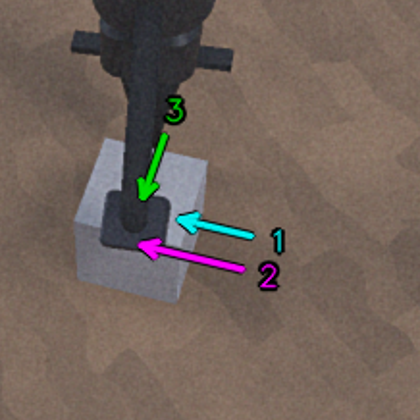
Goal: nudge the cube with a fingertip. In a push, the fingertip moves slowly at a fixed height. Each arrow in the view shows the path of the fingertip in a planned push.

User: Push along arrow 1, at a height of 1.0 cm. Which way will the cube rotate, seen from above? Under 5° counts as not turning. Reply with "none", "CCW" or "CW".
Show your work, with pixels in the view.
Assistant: The push goes from (251, 236) to (180, 219).
In the view, it goes mostly left.
The center of mass is at (141, 222). Projected to the push's height, it's at (140, 241).
The push's line passes above the center of mass.
Pushing left, above the center of mass, turns it counterclockwise.
Answer: CCW
